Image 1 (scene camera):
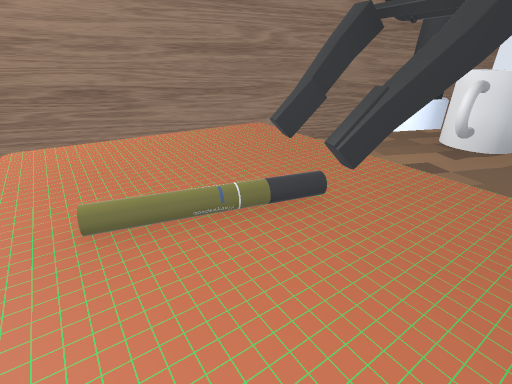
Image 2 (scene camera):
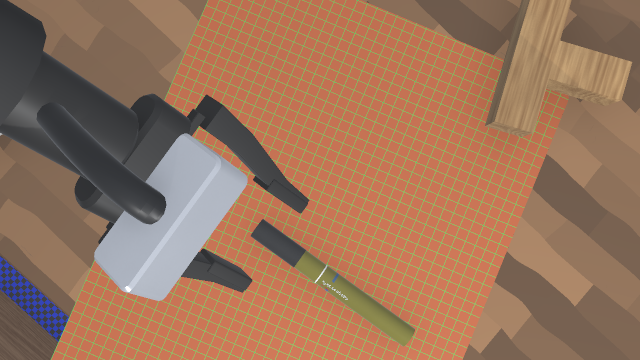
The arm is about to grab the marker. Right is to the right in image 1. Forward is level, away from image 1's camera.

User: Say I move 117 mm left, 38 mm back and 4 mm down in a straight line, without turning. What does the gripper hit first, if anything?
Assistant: Nothing
